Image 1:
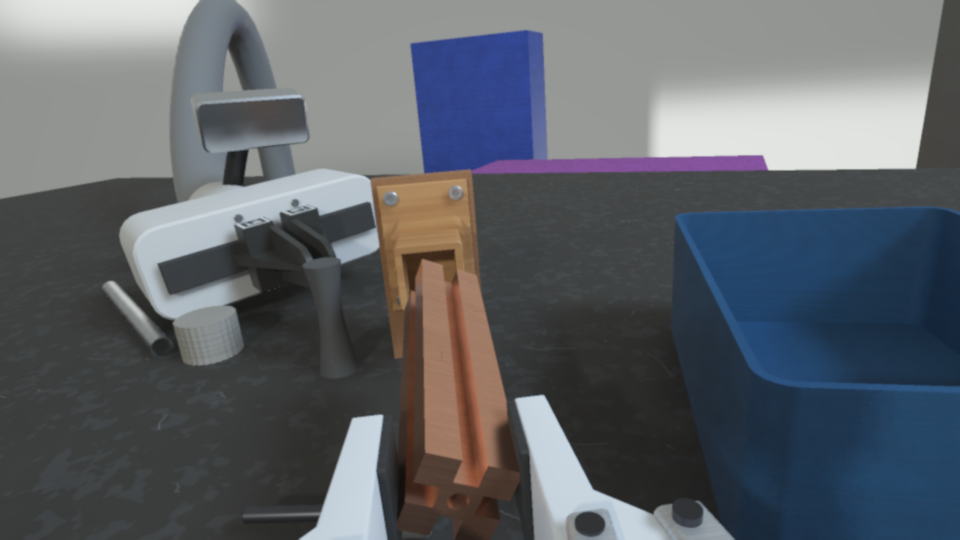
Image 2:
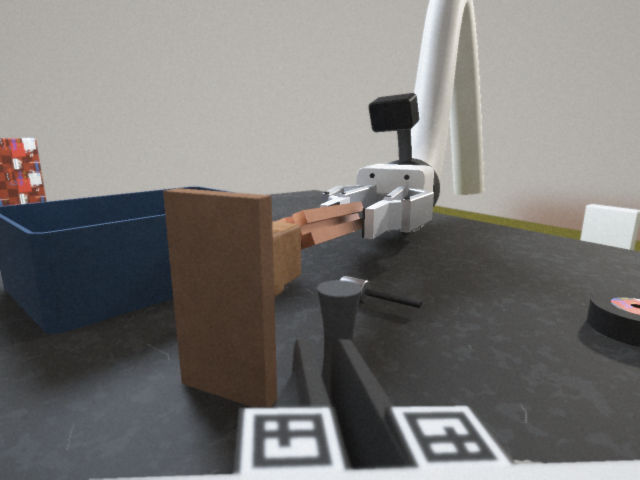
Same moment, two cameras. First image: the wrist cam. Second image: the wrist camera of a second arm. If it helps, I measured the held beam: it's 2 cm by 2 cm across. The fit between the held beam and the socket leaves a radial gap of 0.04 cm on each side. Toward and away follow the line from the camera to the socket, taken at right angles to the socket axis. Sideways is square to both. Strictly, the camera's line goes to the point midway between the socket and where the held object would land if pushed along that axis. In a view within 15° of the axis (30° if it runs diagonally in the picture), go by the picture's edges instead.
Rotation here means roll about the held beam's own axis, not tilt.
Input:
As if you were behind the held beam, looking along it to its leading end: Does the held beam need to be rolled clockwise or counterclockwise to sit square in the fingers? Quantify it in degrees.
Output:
24 deg counterclockwise
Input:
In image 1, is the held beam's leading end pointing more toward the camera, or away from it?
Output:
away
